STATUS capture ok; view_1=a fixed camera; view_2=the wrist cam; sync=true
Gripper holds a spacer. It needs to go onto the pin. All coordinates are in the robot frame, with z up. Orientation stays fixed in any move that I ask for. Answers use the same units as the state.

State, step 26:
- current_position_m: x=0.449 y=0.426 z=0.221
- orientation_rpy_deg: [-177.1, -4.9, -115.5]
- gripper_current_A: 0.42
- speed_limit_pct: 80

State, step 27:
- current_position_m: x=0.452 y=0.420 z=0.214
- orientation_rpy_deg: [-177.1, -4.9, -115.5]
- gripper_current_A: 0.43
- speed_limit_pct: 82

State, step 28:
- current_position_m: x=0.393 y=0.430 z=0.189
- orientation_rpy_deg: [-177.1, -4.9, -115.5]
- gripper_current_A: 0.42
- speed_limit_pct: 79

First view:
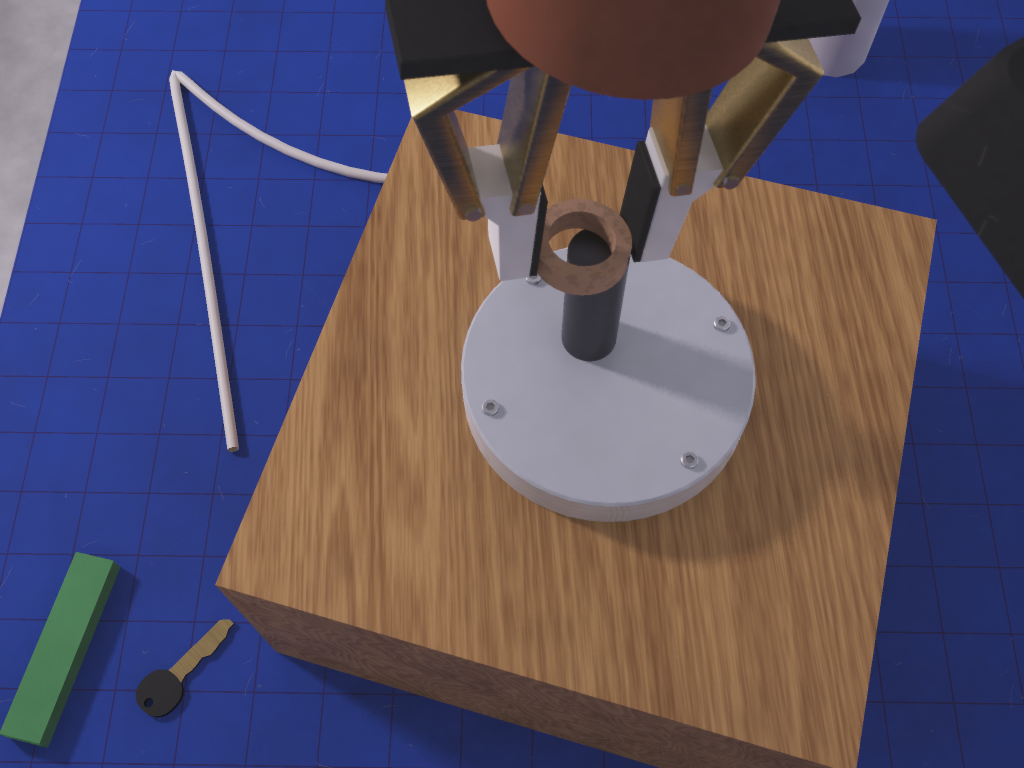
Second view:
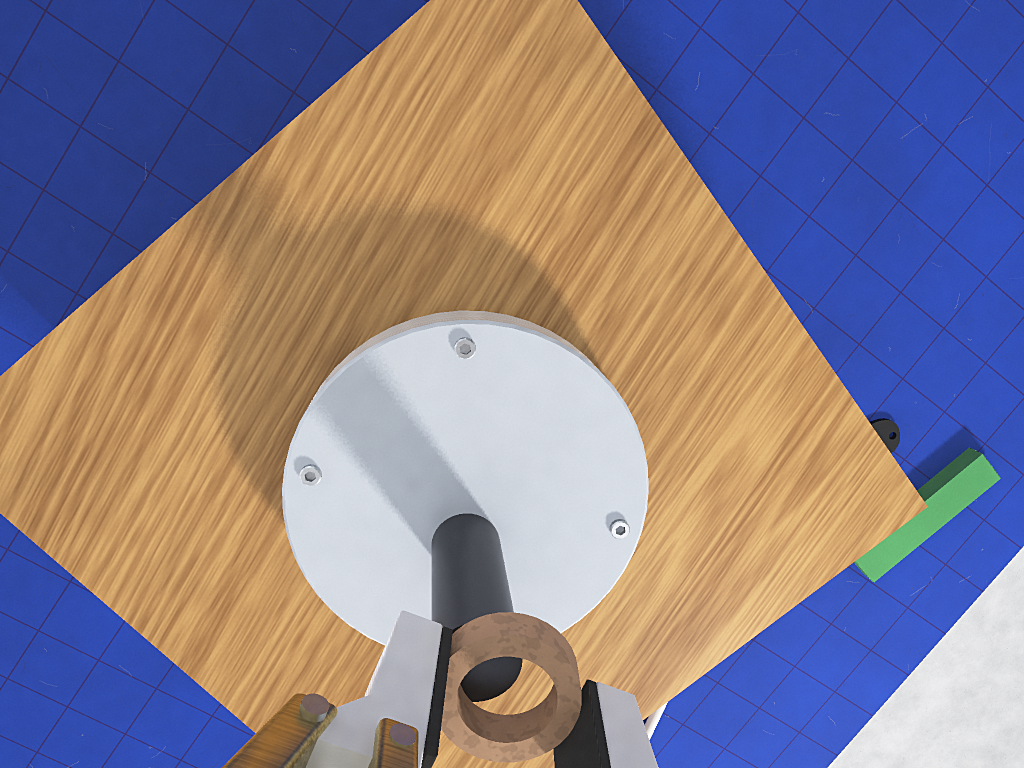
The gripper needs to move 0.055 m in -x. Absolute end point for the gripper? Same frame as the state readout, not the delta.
x=0.338 y=0.430 z=0.189

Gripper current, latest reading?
0.42 A
